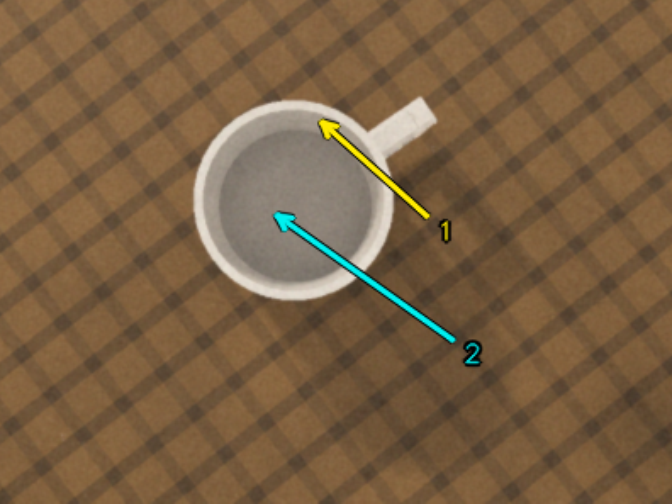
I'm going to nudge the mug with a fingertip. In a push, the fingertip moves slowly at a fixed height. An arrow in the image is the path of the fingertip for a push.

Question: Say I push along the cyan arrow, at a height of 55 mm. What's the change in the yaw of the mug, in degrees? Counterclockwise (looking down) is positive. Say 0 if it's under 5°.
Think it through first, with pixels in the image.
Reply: The push goes from [452, 339] to [277, 215].
In the image, it goes mostly left.
The center of mass is at [306, 195].
The push's line passes below the center of mass.
Pushing left, below the center of mass, turns it clockwise.
Answer: -19
